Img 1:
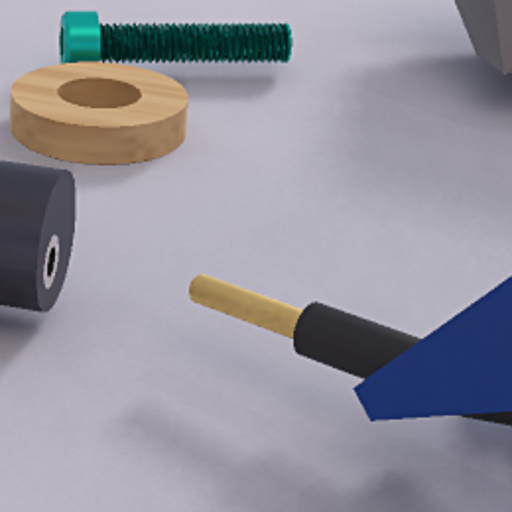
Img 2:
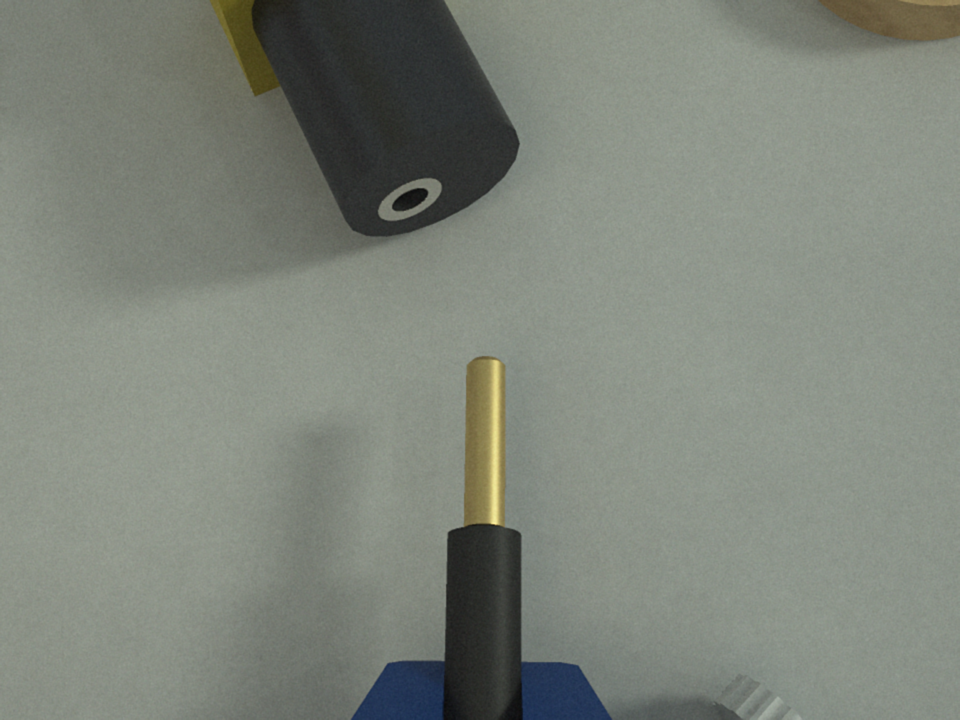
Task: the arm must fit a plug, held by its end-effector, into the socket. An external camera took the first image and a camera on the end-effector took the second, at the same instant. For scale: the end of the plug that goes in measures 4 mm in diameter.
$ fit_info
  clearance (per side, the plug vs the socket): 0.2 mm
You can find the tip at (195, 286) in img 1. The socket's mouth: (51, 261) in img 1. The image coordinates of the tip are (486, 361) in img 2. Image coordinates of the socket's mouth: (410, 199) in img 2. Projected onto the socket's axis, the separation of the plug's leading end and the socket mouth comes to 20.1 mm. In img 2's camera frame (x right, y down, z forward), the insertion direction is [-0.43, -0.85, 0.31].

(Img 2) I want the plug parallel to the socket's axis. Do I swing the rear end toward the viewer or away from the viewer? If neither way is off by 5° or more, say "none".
away
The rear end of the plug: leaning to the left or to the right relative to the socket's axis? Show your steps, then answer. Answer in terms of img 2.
Tip at (486, 361)
30 mm back along its center line: (482, 661)
If it were straight, that would be at (622, 631)
The difference has a component of 136.5 px to the left
At about 10.7 px/mm, that's 136.5 / 10.7 = 12.8 mm
Its rear end leans asin(12.8 / 30) = 25° that way, so its tip points to the right
=> left
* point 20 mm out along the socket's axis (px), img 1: (194, 285)
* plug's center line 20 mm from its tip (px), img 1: (322, 333)
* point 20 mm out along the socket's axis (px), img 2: (489, 358)
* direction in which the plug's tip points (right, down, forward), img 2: [0.01, -0.93, 0.37]
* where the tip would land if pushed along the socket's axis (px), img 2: (405, 201)
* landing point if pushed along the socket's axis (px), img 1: (50, 263)
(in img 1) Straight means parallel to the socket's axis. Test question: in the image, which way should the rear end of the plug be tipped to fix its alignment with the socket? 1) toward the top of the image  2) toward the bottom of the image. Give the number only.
1
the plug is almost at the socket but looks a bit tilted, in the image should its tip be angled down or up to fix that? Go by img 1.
its tip should be angled down.
